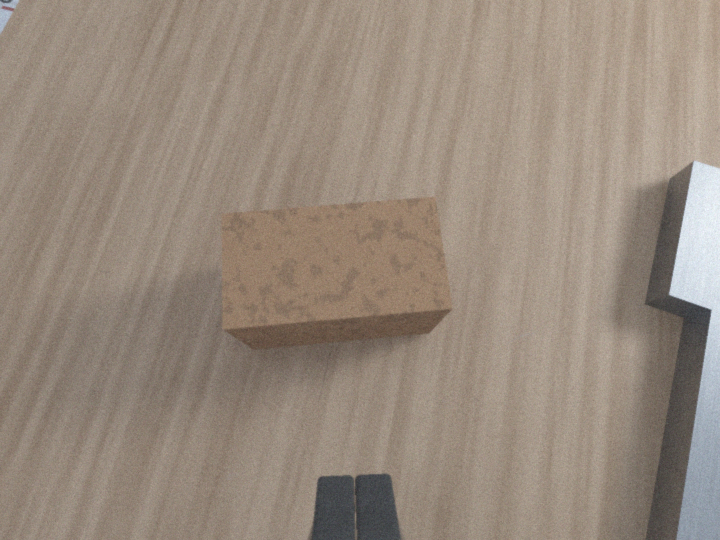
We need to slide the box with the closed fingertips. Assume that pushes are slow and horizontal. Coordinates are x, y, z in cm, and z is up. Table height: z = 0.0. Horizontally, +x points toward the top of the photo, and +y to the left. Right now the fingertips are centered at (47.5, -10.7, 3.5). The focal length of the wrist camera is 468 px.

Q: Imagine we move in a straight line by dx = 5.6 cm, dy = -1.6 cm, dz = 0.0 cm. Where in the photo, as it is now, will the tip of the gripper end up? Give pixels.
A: (408, 292)

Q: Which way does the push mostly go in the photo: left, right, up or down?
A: up

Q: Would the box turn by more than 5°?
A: Yes.

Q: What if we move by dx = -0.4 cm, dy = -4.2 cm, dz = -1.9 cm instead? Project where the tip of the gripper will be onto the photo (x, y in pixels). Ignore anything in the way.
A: (492, 498)

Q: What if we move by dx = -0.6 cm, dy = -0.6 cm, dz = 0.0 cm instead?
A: (377, 519)

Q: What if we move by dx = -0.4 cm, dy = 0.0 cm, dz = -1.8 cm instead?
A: (354, 501)

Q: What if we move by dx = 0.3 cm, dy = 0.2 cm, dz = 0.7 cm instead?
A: (346, 488)
